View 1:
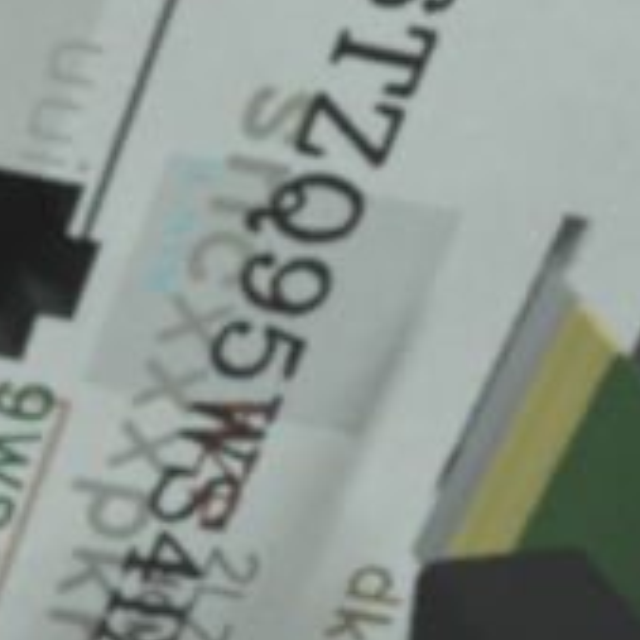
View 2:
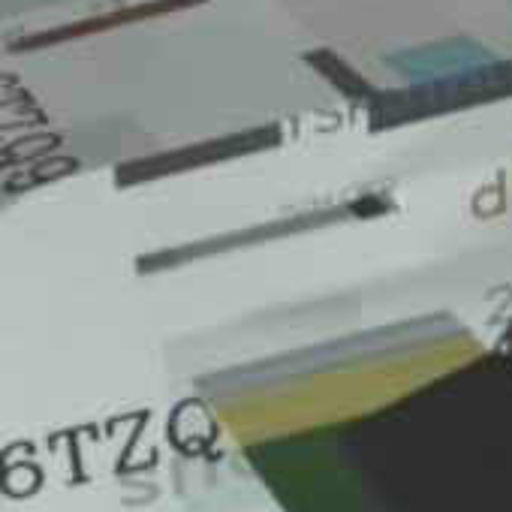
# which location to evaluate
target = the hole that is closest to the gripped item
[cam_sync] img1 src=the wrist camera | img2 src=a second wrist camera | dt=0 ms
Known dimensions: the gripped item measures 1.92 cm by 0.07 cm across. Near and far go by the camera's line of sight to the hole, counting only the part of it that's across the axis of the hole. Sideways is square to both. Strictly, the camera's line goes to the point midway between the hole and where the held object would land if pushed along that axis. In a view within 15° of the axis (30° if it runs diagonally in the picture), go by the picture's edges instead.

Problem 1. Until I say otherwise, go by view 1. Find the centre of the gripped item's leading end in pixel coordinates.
(482, 417)

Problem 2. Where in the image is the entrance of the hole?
(509, 365)

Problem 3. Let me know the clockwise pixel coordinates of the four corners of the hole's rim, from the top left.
(567, 217), (591, 222), (454, 504), (431, 500)

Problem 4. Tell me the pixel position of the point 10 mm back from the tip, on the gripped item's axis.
(541, 503)

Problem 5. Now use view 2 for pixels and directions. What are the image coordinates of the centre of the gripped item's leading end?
(317, 347)

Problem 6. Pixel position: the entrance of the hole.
(267, 233)

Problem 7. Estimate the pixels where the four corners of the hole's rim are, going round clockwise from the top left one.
(137, 258), (398, 190), (399, 208), (140, 275)

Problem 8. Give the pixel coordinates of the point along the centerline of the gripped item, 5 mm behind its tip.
(345, 379)

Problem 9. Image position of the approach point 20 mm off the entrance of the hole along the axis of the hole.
(370, 351)

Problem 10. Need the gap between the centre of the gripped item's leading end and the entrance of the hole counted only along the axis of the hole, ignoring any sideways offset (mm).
9

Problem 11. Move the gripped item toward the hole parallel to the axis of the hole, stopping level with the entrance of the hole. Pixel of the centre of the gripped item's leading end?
(273, 293)

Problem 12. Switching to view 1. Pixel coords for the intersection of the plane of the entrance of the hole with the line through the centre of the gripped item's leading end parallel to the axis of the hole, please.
(428, 349)

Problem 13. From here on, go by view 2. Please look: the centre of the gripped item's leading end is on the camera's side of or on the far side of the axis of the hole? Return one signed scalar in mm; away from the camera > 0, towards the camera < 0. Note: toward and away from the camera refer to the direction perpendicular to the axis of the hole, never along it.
5

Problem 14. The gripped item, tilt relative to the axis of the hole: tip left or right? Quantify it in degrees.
1° left

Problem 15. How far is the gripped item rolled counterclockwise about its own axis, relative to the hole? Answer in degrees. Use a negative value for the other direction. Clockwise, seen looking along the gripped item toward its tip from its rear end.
0
